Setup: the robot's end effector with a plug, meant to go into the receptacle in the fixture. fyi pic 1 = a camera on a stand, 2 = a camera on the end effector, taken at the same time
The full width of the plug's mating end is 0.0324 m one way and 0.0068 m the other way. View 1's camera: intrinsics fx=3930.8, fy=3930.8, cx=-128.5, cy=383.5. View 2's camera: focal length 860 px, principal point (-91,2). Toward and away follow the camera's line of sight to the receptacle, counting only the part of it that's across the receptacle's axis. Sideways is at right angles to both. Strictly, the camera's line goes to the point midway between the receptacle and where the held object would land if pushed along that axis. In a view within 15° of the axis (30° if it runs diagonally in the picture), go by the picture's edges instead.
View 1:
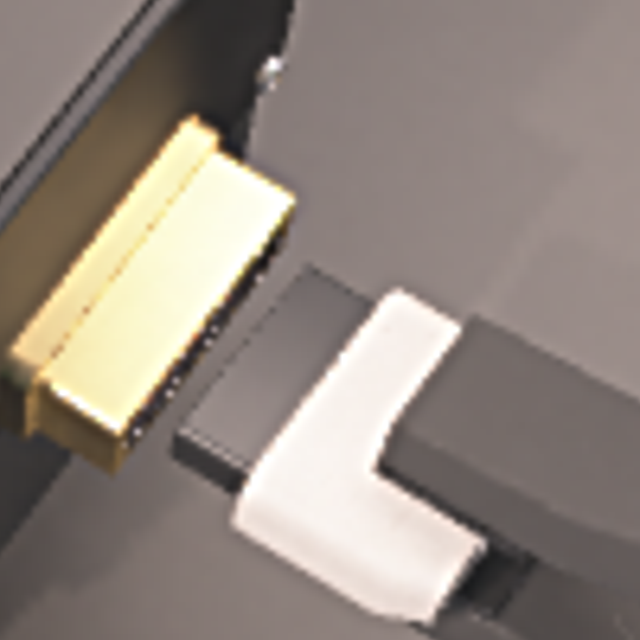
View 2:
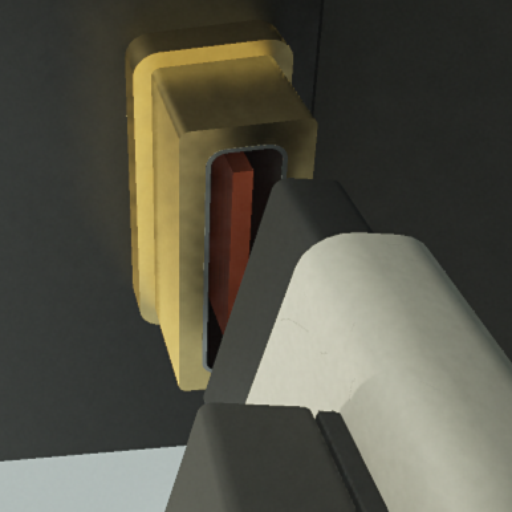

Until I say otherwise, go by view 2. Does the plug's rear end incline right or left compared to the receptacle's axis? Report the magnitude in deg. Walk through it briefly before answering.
Leading end at (266,299)
10 mm back along its center line: (305,382)
If it were straight, that would be at (304,383)
The difference has a component of 1.1 px right
At about 11.05 px/mm, that's 1.1 / 11.05 = 0.1 mm
Its rear end leans asin(0.1 / 10) = 1° that way, so its leading end points left
Answer: Right, 1°

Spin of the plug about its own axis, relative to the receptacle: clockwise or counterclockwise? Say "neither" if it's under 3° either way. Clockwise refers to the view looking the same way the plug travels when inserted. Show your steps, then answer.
Across its leading end, its midline runs from (234,298) to (298,301)
Matched to the receptacle, that would run from (233,303) to (300,296)
So it's rolled about 12° clockwise
Answer: Clockwise

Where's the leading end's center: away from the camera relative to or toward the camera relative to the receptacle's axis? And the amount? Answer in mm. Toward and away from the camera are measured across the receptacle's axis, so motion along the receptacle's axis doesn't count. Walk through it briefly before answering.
View 2: leading end at (266,299), receptacle at (241,268)
View 1: leading end at (238,358), receptacle at (203,336)
Let g be the gap along the axis, d the offset away from view 2's camera, and s the offset to the right in view 2
s ≈ 1.1 mm
In view 2 it looks 3.6 mm out along the axis: 0.75 g + 0.66 d = 3.6
In view 1 it looks 0.0 mm across the axis (down is positive): 0.99 d + 0.12 s = 0.0
Solving: g = 4.9 mm, d = -0.1 mm
Answer: Toward, 0.1 mm
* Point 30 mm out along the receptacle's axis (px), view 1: (414,466)
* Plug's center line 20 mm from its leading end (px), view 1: (379,443)
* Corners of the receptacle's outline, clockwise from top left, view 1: (279,226), (273,253), (127,448), (131,423)
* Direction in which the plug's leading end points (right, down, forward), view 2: [0.00, -0.47, 0.88]
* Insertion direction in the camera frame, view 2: [0.01, -0.48, 0.88]
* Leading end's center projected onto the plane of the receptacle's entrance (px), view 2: (250,264)
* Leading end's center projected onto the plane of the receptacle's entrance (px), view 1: (205,337)

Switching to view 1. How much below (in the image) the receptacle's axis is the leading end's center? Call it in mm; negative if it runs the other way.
0.0
